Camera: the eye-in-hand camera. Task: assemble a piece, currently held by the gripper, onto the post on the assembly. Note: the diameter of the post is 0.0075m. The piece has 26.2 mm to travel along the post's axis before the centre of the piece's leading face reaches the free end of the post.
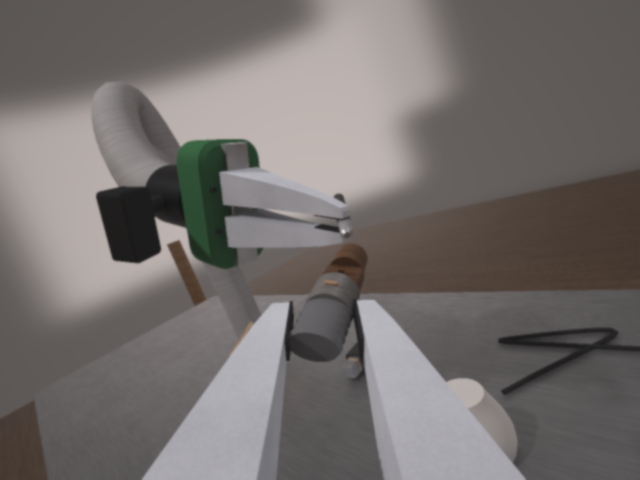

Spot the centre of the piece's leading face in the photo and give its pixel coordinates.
(351, 257)
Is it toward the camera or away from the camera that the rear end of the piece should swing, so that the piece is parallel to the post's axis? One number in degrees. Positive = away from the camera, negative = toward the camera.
-1.8
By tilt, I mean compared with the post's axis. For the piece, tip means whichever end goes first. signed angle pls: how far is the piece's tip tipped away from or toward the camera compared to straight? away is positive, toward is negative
-1.8°
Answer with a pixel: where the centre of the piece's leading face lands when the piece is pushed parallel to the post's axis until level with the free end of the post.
(348, 241)
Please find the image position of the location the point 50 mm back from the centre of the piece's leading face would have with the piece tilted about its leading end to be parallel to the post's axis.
(363, 306)
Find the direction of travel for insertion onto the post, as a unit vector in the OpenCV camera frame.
[0.01, -0.31, 0.95]
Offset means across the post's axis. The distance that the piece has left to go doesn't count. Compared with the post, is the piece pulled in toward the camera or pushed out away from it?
Pushed out
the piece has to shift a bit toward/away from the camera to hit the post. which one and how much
toward, 3.7 mm
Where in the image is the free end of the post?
(347, 235)
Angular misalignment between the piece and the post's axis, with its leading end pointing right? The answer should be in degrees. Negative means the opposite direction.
16.2
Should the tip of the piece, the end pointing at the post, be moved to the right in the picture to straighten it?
No
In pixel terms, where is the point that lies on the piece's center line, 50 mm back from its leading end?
(326, 314)
